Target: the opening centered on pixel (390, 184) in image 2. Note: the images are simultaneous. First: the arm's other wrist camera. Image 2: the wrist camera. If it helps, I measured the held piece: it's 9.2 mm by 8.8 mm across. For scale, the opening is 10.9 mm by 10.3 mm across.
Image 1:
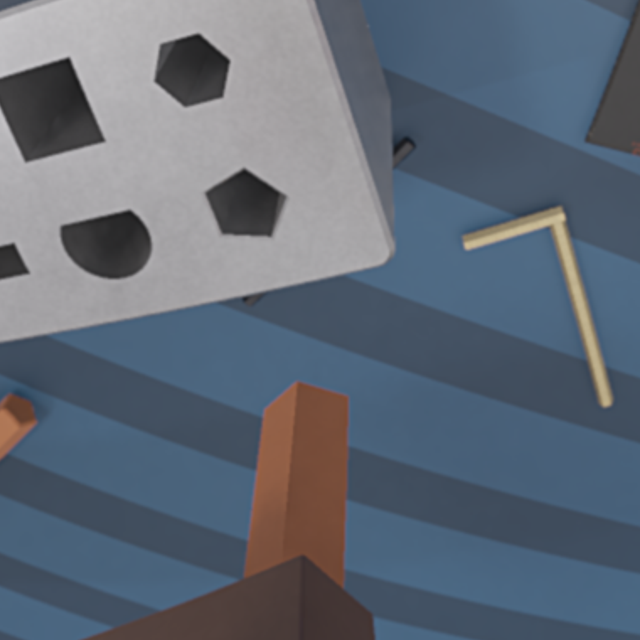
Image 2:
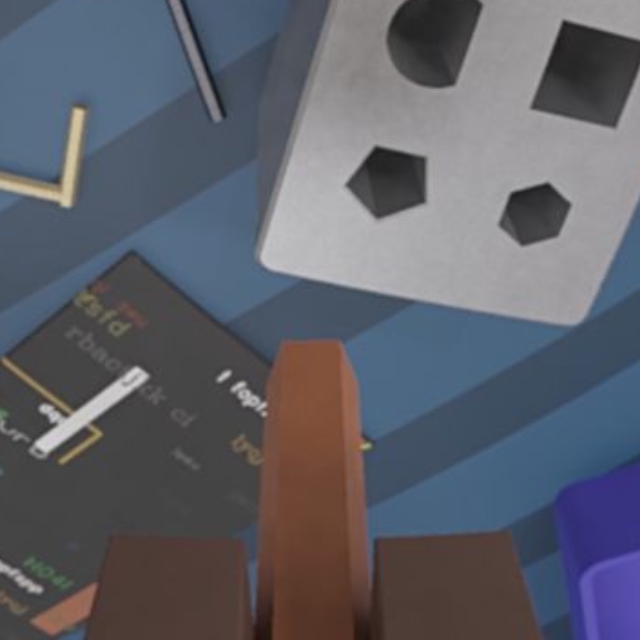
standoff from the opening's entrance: 30.7 mm
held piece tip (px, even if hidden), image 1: [310, 408]
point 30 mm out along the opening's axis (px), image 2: [421, 320]
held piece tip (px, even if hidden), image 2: [311, 367]
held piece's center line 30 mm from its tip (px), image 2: [313, 588]
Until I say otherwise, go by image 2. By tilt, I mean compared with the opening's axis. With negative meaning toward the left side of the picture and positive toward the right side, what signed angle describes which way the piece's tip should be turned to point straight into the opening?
-2°
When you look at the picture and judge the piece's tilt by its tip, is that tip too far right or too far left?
The tip is too far right.
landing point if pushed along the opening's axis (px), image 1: [324, 252]
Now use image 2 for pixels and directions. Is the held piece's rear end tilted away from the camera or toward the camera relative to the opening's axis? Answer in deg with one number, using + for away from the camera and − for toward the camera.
-1
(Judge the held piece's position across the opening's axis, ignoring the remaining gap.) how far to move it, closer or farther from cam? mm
closer, 3.6 mm
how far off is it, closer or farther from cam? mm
farther, 3.6 mm
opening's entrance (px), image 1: [245, 207]
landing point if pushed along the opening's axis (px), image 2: [302, 221]
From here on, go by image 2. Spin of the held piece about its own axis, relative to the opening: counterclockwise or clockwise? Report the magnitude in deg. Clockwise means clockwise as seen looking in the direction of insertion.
counterclockwise, 16 deg
